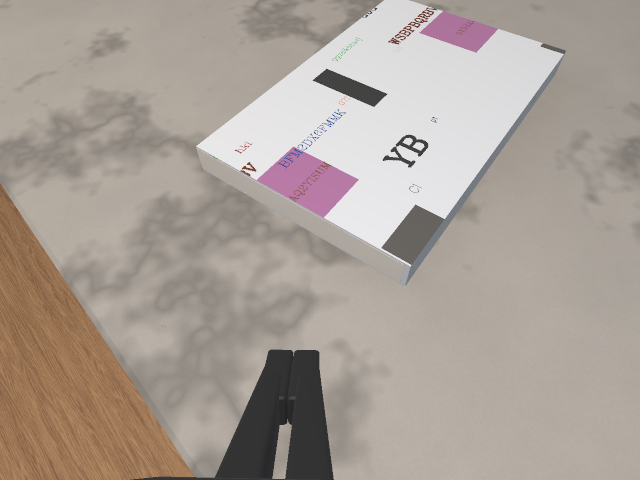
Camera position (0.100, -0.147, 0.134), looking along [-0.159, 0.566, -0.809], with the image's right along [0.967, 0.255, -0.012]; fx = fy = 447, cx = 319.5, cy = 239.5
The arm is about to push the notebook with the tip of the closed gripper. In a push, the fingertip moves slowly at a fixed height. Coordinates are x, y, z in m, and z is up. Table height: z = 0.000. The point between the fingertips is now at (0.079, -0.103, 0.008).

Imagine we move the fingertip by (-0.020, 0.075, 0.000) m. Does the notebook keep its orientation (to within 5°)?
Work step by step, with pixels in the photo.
The push goes from (294, 361) to (300, 171).
In the photo, it goes mostly up.
The center of mass is at (396, 106).
The push's line passes left of the center of mass.
Pushing up, left of the center of mass, turns it clockwise.
Answer: No.
